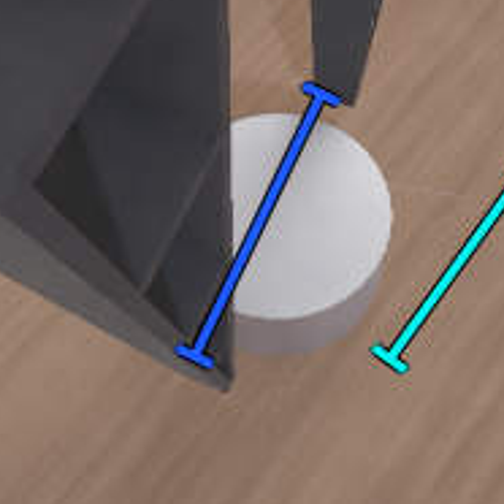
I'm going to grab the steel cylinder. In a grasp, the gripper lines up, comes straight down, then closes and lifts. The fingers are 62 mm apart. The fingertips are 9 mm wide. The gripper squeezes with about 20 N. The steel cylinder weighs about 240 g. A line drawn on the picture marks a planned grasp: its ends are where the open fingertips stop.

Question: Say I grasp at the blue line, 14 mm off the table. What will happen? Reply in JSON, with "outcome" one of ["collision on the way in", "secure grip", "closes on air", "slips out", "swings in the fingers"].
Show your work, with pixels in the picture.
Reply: Open fingertips: [194, 356] and [321, 94]
Way in: clear.
The fingers overlap it by 8 mm from their tips.
Width at the pads: 42 mm
Once gripped, the pads press on it head-on.
Weight: about 240 g
Center of mass: [278, 233], 4 mm horizontally from the middle of where it's gripped
The pads can hold that.
Answer: {"outcome": "secure grip"}
